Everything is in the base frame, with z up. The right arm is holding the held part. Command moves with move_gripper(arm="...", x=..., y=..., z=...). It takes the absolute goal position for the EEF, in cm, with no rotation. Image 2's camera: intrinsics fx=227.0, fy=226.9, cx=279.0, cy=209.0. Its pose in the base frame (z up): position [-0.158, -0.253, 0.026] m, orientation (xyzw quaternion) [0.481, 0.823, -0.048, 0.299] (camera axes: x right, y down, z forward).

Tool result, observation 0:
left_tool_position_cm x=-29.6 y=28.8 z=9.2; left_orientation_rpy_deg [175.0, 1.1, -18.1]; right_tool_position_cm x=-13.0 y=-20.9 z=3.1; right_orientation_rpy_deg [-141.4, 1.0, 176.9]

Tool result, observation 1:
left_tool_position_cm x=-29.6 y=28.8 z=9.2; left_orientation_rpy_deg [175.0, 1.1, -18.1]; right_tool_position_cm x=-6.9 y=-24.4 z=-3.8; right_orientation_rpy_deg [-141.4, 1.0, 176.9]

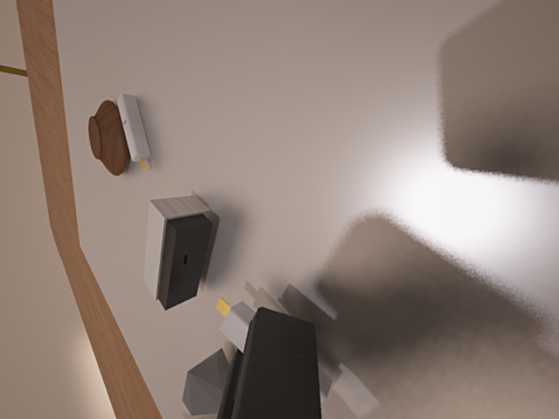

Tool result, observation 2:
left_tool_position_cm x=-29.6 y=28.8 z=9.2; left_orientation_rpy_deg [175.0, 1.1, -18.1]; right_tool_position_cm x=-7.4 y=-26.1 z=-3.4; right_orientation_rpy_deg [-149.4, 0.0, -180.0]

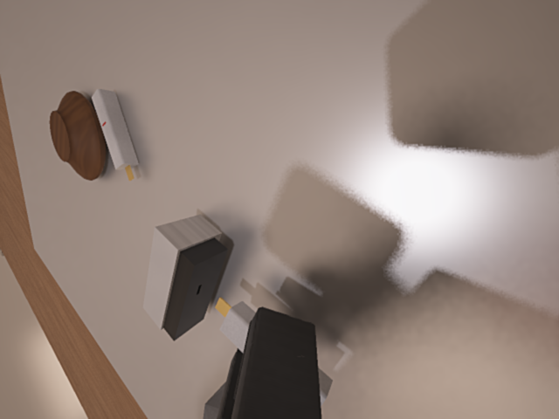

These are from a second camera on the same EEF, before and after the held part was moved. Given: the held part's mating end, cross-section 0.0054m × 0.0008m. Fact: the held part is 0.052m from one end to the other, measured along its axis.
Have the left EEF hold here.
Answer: move_gripper(arm="left", x=-29.6, y=28.8, z=9.2)
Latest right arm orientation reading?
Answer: [-149.4, 0.0, -180.0]
